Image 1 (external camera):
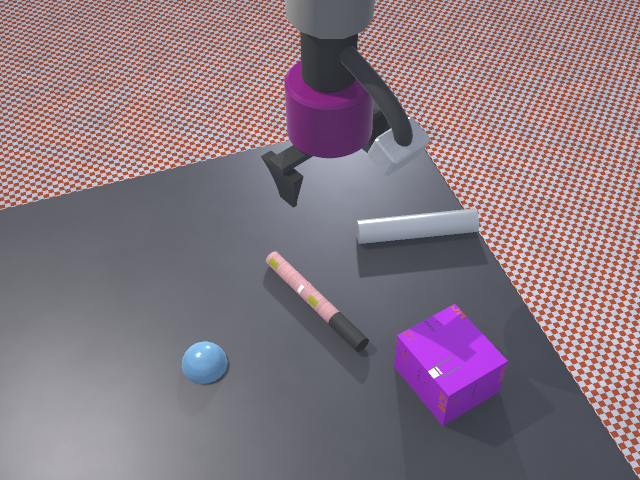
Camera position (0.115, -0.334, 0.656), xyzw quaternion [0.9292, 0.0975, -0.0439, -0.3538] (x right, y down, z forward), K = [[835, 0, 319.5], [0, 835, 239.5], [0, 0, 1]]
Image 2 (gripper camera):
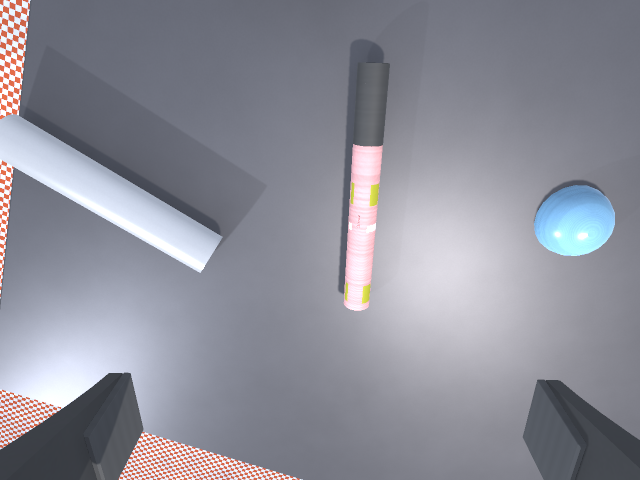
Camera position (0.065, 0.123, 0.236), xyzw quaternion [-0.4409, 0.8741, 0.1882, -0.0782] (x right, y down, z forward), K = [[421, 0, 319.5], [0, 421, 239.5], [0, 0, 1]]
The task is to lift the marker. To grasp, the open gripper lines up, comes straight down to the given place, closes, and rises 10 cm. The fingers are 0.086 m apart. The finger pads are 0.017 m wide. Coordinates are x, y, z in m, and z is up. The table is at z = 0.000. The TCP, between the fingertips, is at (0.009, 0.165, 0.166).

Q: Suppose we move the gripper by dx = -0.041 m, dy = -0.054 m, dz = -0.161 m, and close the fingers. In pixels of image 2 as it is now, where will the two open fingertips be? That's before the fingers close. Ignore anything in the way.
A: (375, 193) and (529, 193)

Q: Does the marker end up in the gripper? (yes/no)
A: no

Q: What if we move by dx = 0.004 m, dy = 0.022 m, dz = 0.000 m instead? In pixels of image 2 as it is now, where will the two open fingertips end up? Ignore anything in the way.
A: (58, 431) and (428, 439)

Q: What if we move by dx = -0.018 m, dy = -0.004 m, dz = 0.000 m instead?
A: (205, 443) and (579, 451)

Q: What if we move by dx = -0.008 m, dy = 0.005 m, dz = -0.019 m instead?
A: (176, 373) and (495, 379)

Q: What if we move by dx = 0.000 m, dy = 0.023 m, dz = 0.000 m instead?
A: (70, 444) and (435, 452)
